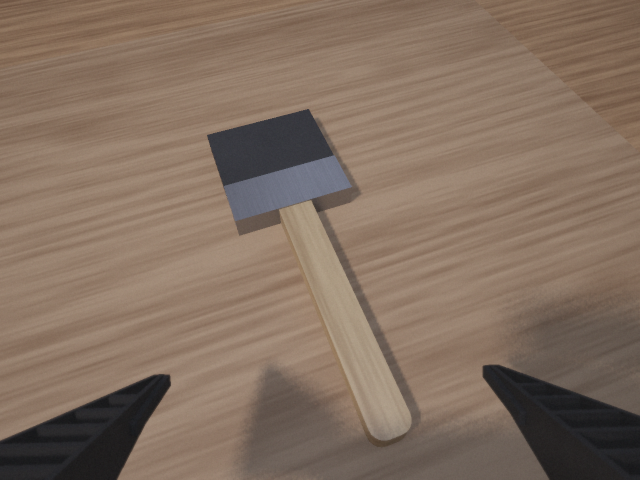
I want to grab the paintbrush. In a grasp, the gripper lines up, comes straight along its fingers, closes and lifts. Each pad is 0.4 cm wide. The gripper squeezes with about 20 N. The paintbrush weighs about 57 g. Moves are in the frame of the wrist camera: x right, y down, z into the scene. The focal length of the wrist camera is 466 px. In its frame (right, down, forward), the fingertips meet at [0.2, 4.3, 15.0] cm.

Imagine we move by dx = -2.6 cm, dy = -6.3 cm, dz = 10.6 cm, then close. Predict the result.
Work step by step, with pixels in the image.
Open fingertips: [185, 207] and [366, 201]
Their height above the table: 0.6 cm
Way in: clear.
The fingers overlap it by 1.2 cm from their tips.
Width at the pads: 4.7 cm
Once gripped, the pads press on it about 25° from head-on.
Weight: about 57 g
Center of mass: [295, 210]
The pads can hold that.
Answer: It's held firmly, and lifts cleanly.
